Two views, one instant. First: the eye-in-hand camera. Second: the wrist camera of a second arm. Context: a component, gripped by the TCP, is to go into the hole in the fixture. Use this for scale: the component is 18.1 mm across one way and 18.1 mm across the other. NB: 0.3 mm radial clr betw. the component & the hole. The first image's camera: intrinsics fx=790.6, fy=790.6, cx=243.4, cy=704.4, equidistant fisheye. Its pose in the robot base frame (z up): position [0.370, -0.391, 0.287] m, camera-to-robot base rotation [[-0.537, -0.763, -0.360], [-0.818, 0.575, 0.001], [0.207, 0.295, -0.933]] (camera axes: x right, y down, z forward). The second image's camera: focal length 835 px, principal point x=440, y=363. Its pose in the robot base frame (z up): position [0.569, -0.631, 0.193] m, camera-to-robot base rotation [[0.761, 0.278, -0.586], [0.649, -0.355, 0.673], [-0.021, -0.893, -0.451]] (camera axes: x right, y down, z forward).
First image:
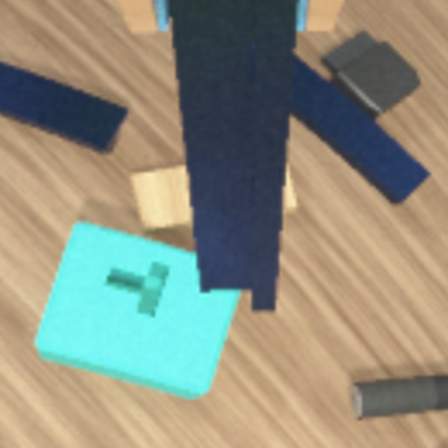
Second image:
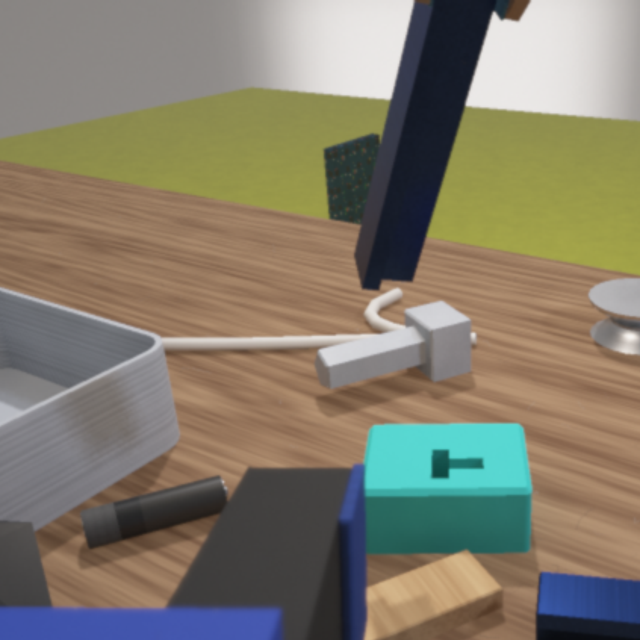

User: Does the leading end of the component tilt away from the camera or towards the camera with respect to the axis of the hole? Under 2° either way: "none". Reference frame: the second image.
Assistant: Away
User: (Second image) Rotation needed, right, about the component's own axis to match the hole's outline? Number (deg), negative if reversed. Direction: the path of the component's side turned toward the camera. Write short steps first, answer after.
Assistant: Across its leading end, its midline runs from x=359, y=273 to x=408, y=277
Matched to the hole, that would run from x=359, y=269 to x=408, y=281
So it's rolled about 15° right
Final answer: -15
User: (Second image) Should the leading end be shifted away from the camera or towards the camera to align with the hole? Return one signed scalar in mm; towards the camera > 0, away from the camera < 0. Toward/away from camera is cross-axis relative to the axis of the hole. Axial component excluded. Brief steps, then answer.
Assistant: The second image: leading end at x=384, y=275, hole at x=457, y=463
The first image: leading end at x=237, y=282, hole at x=135, y=283
Let g be the gap along the axis, d the offset away from the second image's camera, and s the offset to the right in the second image
s ≈ -22.8 mm
In the second image it looks 61.5 mm out along the axis: 0.83 g + 0.55 d + 0.03 s = 61.5
In the first image it looks 8.1 mm out along the axis: 0.24 g - 0.97 d - 0.06 s = 8.1
Solving: g = 68.3 mm, d = 10.0 mm
Final answer: 10.0
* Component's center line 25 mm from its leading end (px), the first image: x=236, y=225
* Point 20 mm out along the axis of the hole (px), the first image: x=140, y=269
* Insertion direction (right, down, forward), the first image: [-0.21, -0.30, 0.93]
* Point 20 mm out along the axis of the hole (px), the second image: x=456, y=414
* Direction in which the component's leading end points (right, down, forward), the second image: [-0.26, 0.73, 0.64]
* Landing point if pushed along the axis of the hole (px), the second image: x=393, y=451
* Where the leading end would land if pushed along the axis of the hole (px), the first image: x=195, y=327
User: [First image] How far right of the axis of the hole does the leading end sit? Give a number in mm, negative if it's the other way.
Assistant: 19.7
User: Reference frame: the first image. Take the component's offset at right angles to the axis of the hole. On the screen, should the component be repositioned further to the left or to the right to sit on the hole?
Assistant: It should be repositioned further to the left.
